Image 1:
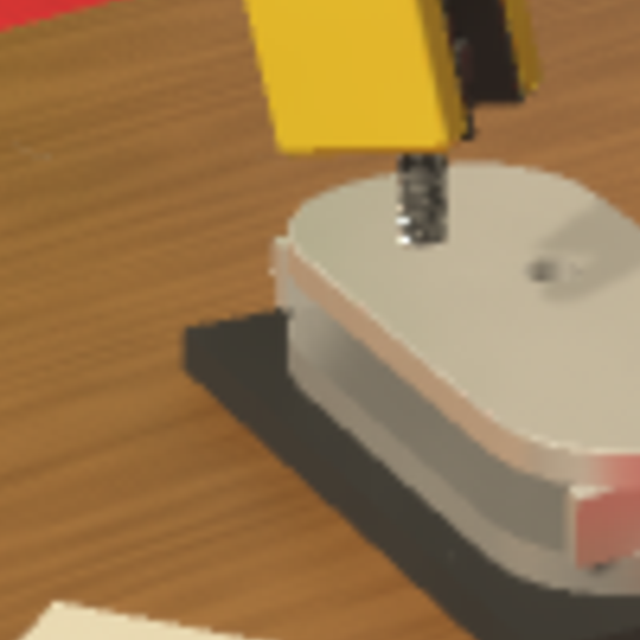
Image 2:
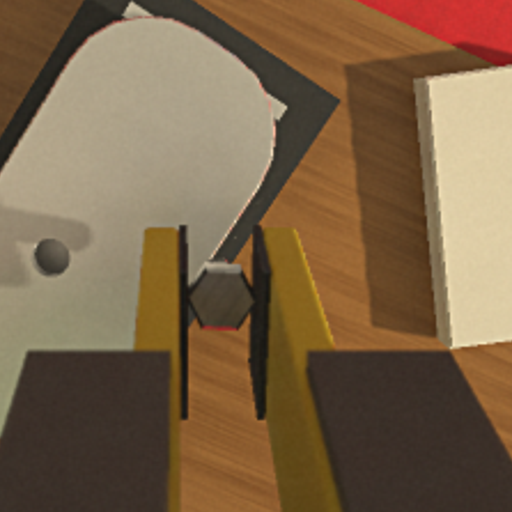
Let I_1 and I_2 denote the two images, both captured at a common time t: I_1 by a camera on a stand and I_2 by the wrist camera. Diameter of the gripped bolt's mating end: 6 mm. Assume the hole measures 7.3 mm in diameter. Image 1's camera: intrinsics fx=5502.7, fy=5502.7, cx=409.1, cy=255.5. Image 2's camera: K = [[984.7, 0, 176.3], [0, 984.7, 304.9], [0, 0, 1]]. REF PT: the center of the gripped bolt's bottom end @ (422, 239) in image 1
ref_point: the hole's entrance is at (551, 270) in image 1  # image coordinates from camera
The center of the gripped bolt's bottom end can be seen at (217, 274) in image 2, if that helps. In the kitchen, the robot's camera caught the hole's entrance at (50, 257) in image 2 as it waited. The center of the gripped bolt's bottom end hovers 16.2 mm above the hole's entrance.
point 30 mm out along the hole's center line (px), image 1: (553, 46)
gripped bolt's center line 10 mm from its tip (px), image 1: (422, 161)
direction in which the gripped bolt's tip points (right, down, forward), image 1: [0.00, 0.91, 0.41]
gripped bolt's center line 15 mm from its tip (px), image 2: (219, 288)
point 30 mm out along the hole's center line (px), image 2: (25, 282)
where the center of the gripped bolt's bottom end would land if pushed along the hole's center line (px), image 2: (214, 261)
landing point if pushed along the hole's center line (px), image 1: (422, 363)
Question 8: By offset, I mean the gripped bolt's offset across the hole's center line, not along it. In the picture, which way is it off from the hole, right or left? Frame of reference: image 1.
left
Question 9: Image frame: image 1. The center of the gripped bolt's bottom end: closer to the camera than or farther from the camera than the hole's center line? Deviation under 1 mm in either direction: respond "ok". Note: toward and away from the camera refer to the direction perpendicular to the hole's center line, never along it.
closer
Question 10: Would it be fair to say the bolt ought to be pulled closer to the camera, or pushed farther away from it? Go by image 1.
pushed
